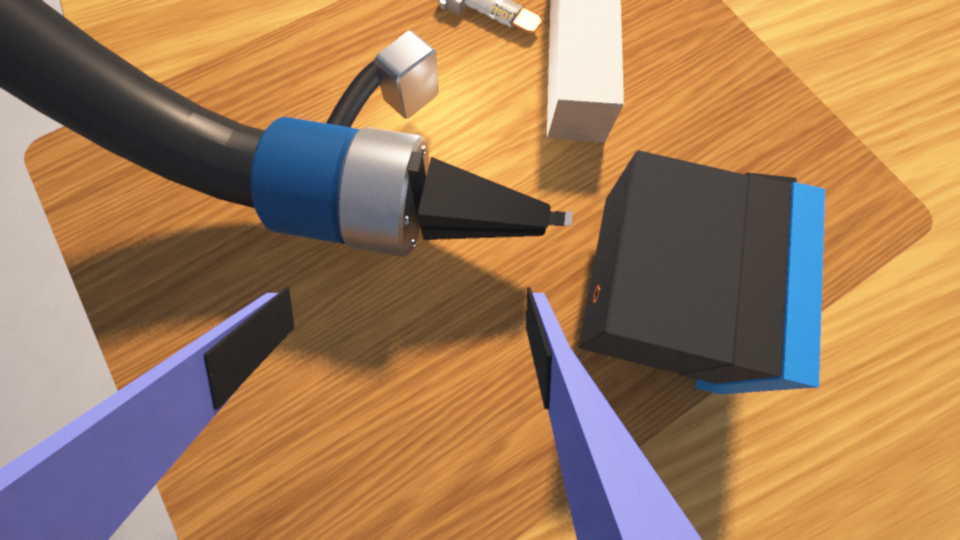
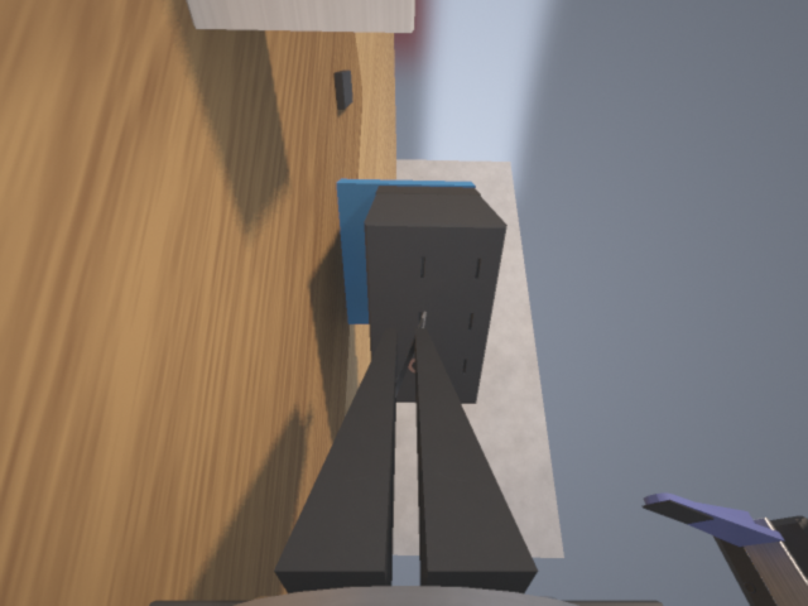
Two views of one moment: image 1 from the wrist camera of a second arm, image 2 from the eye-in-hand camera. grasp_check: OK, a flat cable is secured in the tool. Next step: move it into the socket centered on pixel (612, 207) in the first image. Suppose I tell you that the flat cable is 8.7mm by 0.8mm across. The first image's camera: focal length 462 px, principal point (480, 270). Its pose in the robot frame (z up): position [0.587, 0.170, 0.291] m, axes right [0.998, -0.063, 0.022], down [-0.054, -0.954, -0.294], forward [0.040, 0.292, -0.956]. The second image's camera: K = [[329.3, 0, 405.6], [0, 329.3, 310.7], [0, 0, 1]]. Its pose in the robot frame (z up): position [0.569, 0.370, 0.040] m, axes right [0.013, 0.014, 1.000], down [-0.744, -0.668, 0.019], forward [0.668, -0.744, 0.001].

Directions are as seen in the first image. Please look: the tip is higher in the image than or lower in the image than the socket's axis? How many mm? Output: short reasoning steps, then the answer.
Tip at (572, 218), socket at (612, 207)
Gap along the axis ≈ 21.4 mm
Pushed straight in, it lands at (608, 227)
Its miss has a component of 20.0 px down in the image
Scale that way ≈ 1.76 px/mm
Offset = 20.0 / 1.76 = 11.4 mm
=> lower, 11.4 mm
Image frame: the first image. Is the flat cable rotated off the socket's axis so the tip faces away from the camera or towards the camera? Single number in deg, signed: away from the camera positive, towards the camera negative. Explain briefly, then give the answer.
If it were straight, the flat cable would be seen about 83° from end-on
It's seen about 95° from end-on
Its back end leans 95 - 83 = 12° away from the camera, so its tip points towards the camera
=> -12
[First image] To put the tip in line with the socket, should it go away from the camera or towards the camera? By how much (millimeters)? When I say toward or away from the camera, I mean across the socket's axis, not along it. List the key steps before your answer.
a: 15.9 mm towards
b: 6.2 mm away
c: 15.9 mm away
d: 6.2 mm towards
The first image: tip at (572, 218), socket at (612, 207)
The second image: tip at (424, 320), socket at (422, 267)
Let g be the gap along the axis, d the offset away from the first image's camera, and s the offset downward in the first image
s ≈ 11.3 mm
In the first image it looks 19.8 mm out along the axis: 0.98 g + 0.19 d = 19.8
In the second image it looks -1.2 mm across the axis (right is positive): -0.83 d - 0.56 s = -1.2
Solving: g = 21.4 mm, d = -6.2 mm
=> b
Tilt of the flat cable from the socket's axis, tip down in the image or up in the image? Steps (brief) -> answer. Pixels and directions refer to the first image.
Tip at (572, 218)
10 mm back along its center line: (554, 218)
If it were straight, that would be at (555, 214)
The difference has a component of 3.8 px down in the image
At about 1.75 px/mm, that's 3.8 / 1.75 = 2.2 mm
Its back end leans asin(2.2 / 10) = 13° that way, so its tip points up in the image
=> up
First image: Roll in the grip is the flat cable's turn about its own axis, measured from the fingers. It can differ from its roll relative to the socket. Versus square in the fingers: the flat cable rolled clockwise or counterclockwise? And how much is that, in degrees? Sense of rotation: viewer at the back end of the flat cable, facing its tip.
clockwise, 5°
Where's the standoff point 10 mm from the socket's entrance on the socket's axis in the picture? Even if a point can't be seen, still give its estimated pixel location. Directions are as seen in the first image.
(595, 203)
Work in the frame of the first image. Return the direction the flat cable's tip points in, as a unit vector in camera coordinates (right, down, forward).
[0.96, 0.05, -0.28]
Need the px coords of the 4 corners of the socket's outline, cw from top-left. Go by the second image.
(421, 257), (424, 257), (423, 277), (420, 277)
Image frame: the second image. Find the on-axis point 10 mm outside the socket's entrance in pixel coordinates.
(423, 277)
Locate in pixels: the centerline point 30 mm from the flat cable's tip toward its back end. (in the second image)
(401, 376)
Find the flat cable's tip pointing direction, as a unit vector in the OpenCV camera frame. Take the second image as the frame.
[0.29, -0.57, 0.77]
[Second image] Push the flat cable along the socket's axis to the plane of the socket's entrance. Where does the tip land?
(422, 294)
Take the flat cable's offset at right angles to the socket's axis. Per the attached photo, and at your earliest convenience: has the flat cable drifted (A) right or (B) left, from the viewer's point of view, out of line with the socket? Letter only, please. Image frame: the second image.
B
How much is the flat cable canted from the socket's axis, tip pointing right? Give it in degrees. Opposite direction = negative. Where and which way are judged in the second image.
17
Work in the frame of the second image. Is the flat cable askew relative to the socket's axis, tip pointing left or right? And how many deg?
right, 17°
